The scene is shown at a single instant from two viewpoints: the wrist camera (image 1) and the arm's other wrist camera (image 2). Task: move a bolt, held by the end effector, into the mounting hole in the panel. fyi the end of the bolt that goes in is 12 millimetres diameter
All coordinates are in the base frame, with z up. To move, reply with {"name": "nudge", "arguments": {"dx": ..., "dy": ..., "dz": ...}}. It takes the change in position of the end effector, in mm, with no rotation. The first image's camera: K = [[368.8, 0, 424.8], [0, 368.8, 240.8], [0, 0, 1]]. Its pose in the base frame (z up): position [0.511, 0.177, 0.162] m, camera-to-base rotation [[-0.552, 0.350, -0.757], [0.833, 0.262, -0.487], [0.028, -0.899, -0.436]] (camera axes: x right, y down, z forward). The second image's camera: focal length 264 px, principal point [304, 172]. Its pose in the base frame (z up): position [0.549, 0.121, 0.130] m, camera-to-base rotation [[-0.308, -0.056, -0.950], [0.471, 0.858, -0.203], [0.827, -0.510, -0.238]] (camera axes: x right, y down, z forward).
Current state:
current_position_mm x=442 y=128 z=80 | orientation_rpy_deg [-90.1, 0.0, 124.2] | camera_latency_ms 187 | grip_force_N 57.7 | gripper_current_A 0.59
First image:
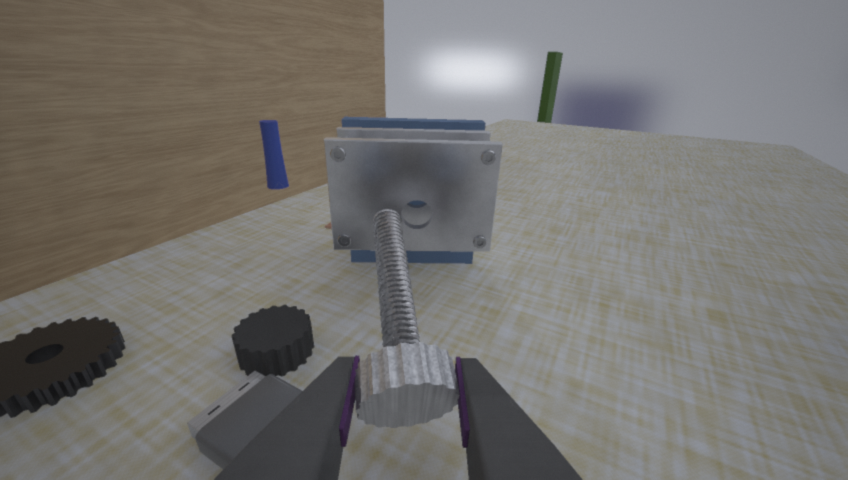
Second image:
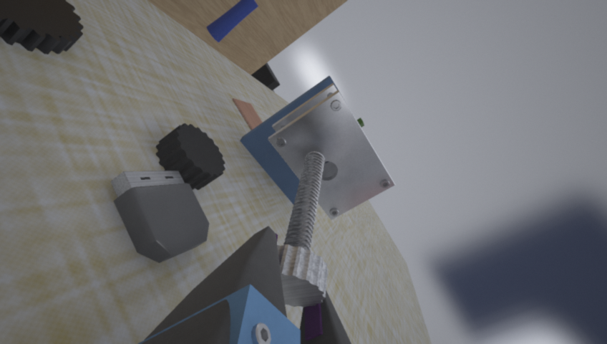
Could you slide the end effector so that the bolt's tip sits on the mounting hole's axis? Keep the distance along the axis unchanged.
{"name": "nudge", "arguments": {"dx": -7, "dy": 11, "dz": 1}}
